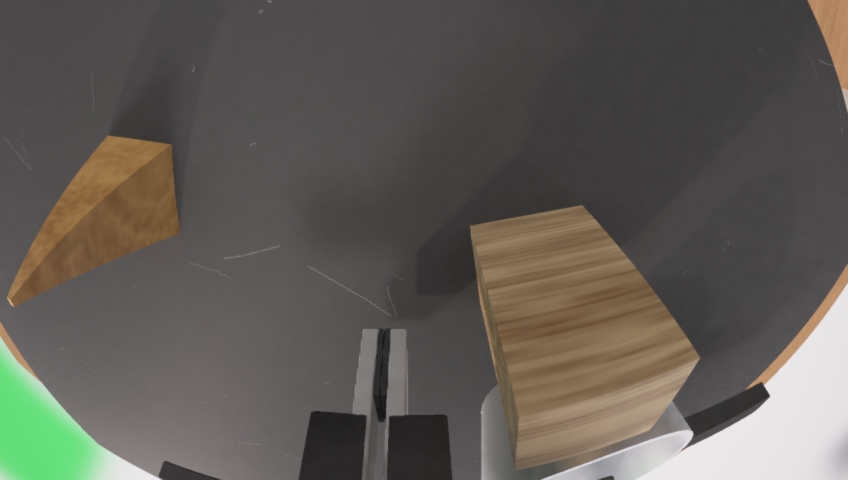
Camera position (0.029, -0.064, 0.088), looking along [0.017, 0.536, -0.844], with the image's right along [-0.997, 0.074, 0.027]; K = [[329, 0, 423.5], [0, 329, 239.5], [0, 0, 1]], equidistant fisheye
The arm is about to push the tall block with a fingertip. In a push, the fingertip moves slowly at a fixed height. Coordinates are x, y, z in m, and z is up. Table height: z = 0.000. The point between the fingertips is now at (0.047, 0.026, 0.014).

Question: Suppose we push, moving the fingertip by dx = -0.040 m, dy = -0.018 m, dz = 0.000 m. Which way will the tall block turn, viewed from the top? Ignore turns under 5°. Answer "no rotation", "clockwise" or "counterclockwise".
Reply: no rotation

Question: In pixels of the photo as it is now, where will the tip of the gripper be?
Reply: (504, 299)

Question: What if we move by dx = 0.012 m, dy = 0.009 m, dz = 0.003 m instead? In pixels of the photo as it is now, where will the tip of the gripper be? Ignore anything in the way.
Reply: (357, 368)
